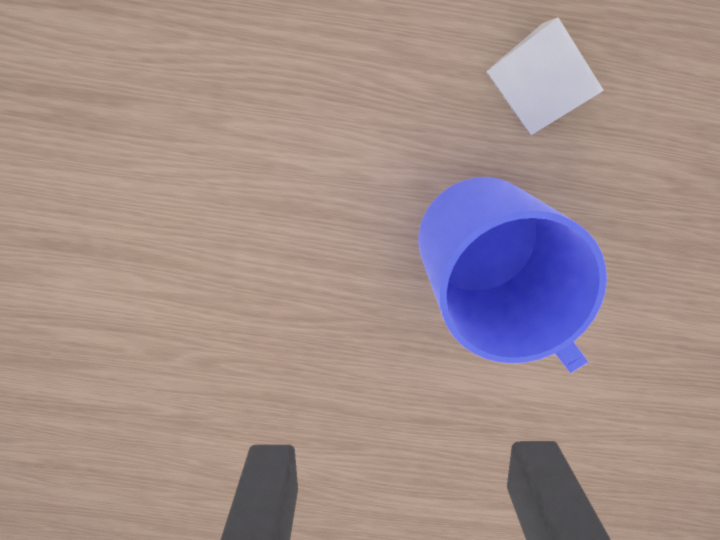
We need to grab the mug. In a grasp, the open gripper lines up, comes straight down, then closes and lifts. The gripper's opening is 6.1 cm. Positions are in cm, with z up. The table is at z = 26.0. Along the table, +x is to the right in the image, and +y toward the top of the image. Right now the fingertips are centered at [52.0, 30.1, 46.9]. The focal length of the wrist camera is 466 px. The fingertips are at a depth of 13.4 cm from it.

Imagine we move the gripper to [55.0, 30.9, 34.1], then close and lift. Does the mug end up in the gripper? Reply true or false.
true
